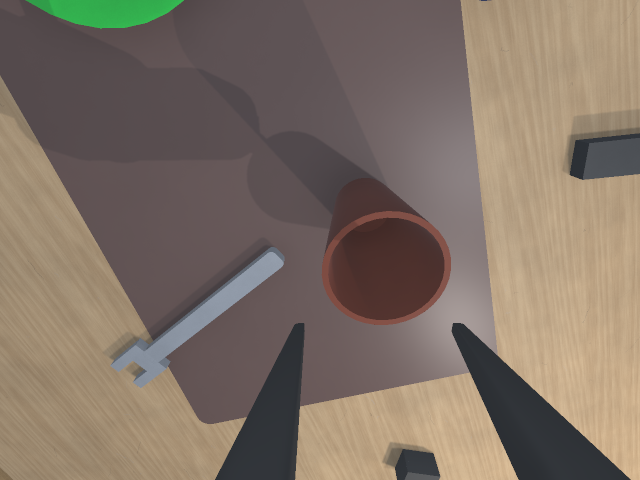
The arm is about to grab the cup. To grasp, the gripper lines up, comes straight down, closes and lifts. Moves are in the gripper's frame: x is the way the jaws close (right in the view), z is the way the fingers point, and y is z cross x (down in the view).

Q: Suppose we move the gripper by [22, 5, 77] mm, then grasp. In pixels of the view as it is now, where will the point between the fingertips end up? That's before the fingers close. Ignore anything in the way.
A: [395, 253]

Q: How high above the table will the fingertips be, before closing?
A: 90 mm

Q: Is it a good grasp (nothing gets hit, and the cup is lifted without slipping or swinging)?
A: Yes

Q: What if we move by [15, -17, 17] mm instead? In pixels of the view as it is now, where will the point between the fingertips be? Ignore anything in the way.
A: [411, 268]

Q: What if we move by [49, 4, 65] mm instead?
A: [450, 261]
